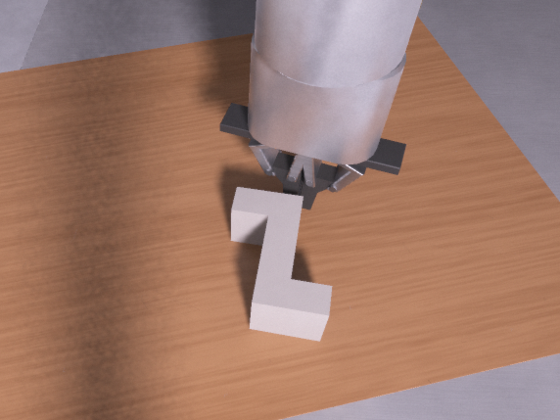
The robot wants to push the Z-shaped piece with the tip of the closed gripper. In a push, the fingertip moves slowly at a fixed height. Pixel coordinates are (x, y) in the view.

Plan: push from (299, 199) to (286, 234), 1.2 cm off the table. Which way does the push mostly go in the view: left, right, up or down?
down

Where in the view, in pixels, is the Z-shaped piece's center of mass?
(276, 261)

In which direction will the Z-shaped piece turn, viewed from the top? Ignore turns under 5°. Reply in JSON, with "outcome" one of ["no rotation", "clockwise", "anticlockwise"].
{"outcome": "no rotation"}
